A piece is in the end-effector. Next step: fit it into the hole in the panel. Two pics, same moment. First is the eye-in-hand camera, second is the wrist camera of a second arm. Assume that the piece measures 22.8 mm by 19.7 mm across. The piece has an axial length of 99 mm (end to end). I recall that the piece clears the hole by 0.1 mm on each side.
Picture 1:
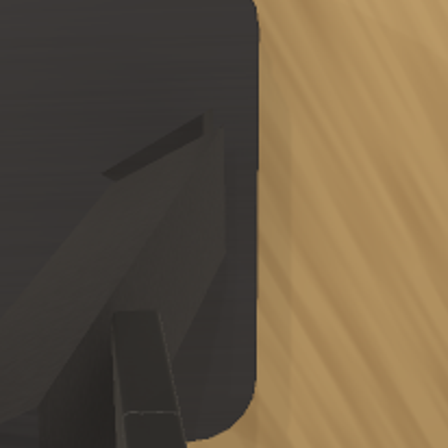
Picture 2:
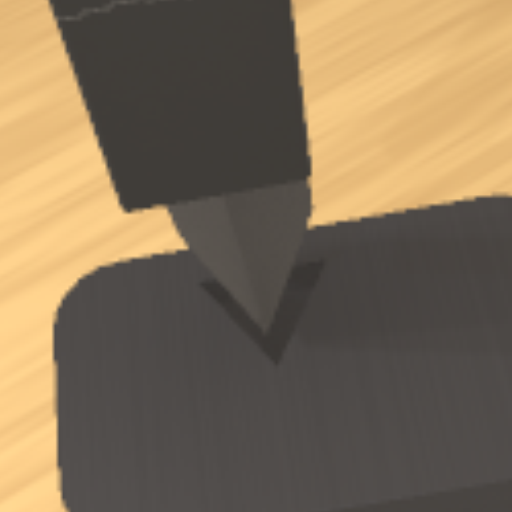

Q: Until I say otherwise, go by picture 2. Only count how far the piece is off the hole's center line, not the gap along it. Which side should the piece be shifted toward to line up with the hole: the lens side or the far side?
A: the lens side
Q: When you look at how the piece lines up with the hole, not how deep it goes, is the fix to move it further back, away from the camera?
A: No
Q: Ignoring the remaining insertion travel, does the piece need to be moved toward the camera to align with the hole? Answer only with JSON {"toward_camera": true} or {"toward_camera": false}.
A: {"toward_camera": true}
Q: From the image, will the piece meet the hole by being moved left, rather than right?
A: No
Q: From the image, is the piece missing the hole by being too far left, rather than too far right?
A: Yes
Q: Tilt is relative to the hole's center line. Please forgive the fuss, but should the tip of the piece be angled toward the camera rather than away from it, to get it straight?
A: Yes
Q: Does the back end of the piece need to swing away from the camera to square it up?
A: Yes
